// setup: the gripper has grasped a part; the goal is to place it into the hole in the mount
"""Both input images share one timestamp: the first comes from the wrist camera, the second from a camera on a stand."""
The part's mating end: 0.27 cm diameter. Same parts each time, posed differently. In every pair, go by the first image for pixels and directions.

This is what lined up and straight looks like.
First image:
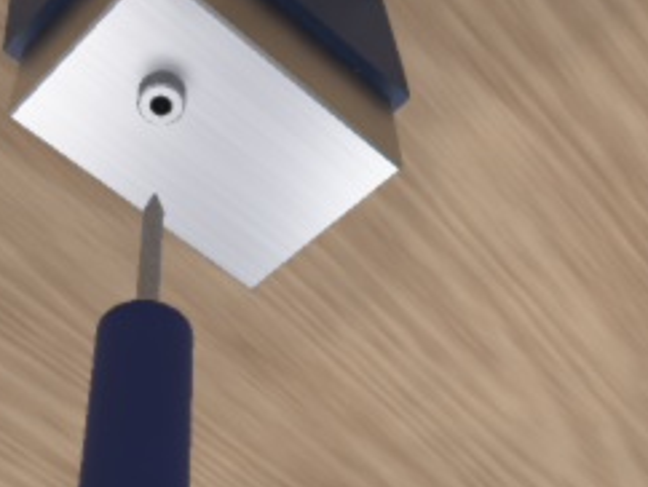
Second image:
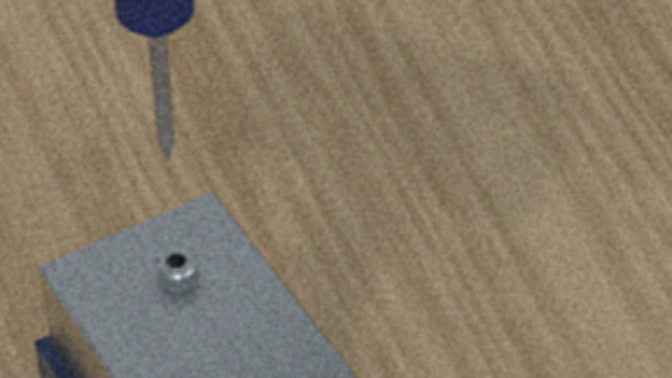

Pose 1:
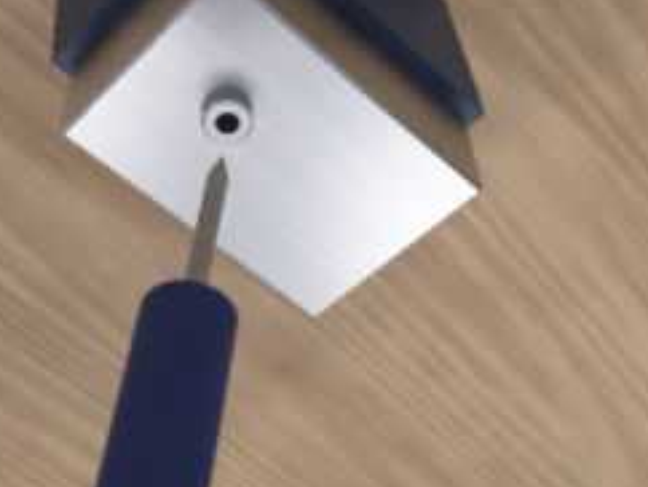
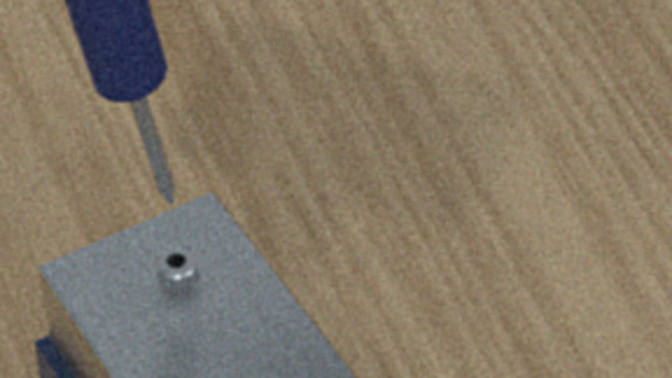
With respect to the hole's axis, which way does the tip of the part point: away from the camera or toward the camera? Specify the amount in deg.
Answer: Toward, 6°
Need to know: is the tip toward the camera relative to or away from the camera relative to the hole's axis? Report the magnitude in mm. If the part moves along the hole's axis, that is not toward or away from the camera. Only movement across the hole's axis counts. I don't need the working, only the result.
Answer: Toward, 2 mm
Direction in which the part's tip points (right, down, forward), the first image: [0.17, -0.71, 0.68]

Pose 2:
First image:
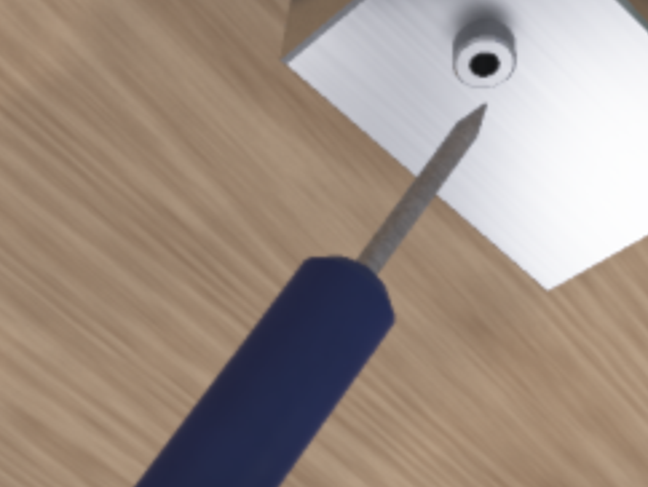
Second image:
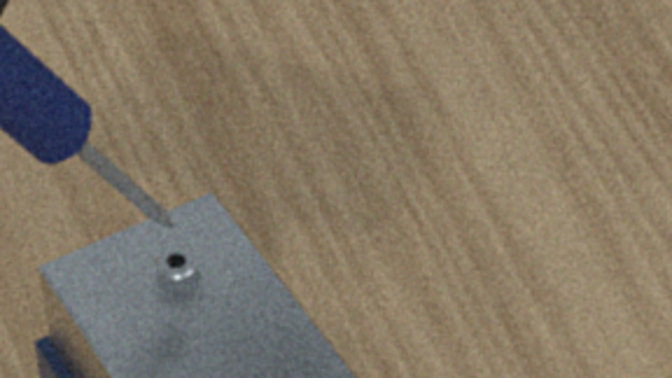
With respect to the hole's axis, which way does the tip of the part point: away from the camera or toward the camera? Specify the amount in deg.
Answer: Toward, 13°
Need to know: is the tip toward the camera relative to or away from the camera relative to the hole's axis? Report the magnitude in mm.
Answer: 0 mm
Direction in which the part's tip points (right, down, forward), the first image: [0.59, -0.74, 0.32]

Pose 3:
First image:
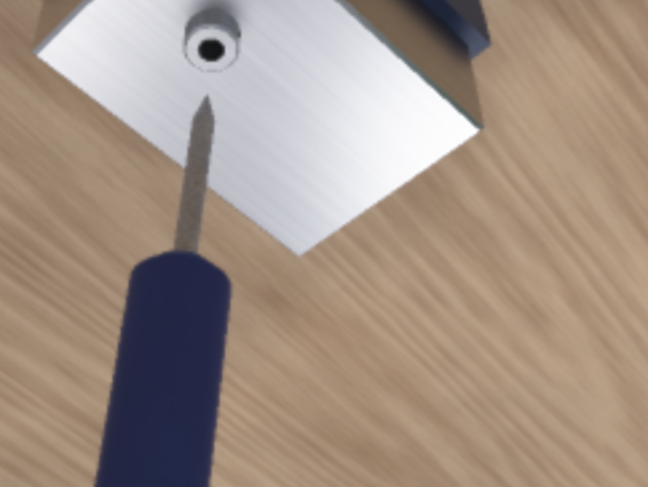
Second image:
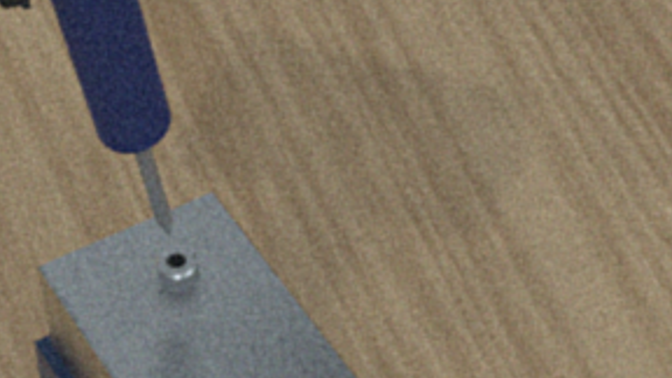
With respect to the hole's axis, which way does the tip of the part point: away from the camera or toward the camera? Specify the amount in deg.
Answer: Toward, 11°
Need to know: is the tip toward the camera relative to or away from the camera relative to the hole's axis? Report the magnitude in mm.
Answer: Away, 2 mm
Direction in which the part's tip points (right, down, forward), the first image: [0.13, -0.82, 0.56]

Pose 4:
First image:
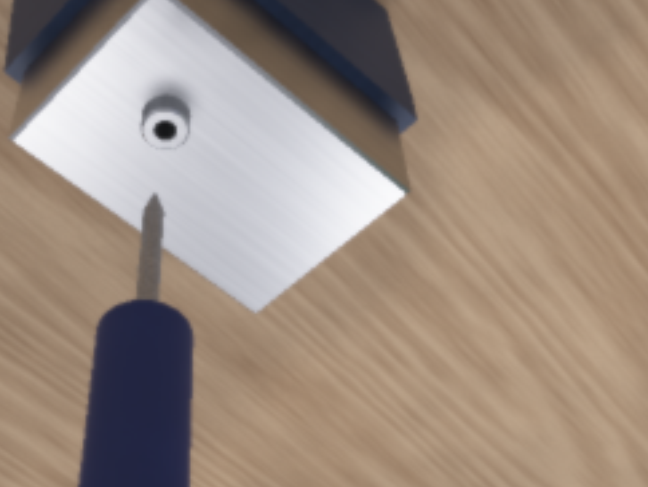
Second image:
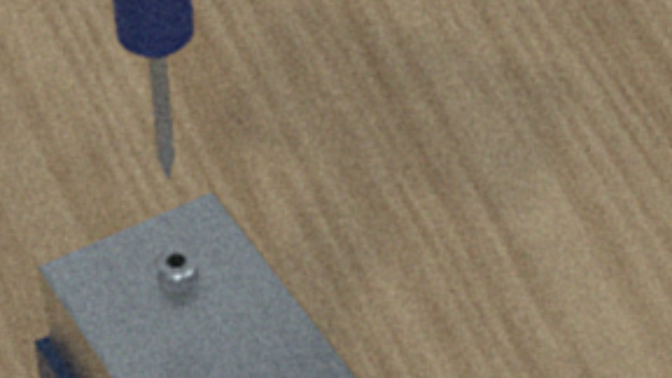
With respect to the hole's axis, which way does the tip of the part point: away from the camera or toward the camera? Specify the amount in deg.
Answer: 0°
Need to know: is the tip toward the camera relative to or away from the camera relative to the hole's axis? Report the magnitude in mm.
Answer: Toward, 1 mm
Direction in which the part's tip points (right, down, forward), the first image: [0.05, -0.65, 0.76]
